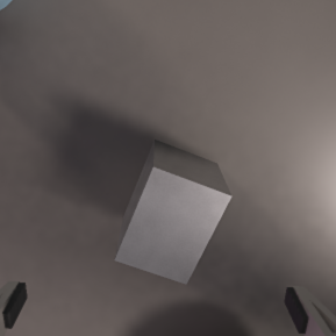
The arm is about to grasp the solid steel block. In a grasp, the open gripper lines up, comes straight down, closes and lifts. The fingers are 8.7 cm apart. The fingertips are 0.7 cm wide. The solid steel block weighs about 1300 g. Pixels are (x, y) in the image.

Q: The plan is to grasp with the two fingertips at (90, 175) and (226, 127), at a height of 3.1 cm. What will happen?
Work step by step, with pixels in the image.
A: Way in: clear.
The fingers overlap it by 2.5 cm from their tips.
They meet a corner or a slope.
That's too steep for friction to hold.
Answer: It slips out of the fingers as they lift.
